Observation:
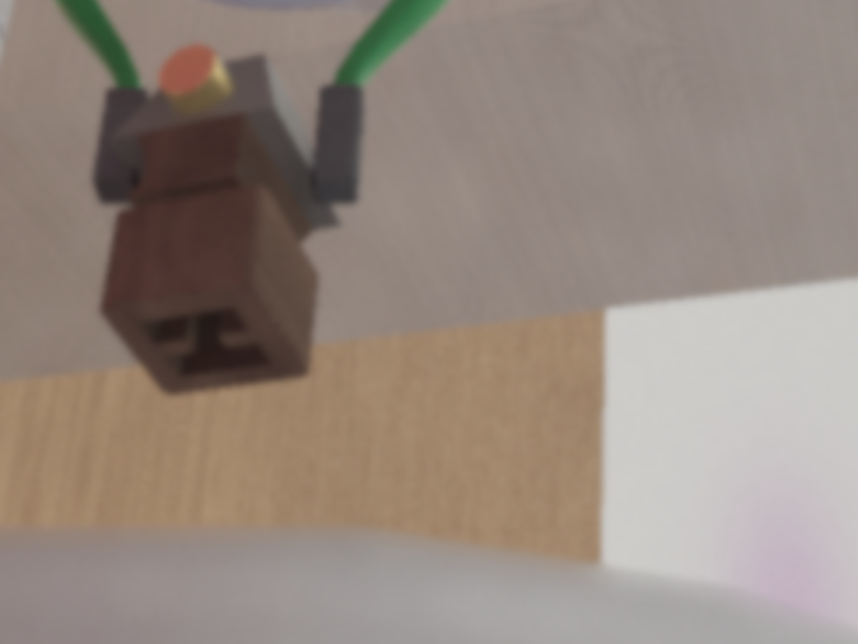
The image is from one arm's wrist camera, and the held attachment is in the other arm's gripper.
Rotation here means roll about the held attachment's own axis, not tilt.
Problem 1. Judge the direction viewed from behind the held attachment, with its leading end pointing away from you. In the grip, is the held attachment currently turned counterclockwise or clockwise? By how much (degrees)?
16° clockwise
